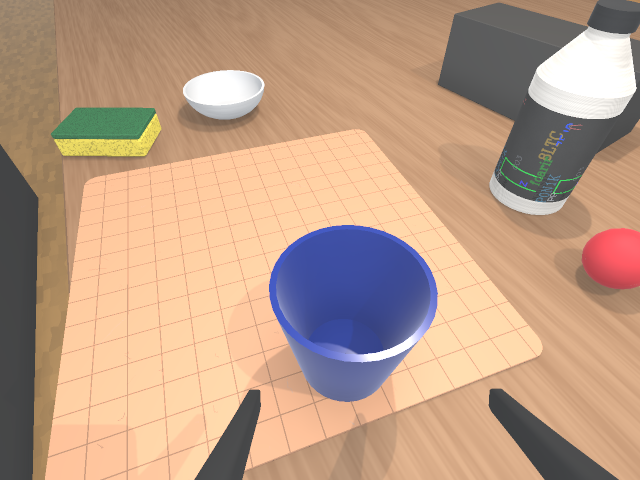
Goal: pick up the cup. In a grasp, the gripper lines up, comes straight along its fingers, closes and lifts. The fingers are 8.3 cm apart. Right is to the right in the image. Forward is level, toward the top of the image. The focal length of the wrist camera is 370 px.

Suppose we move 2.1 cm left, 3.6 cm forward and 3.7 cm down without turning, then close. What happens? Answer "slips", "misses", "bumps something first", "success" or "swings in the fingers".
bumps something first
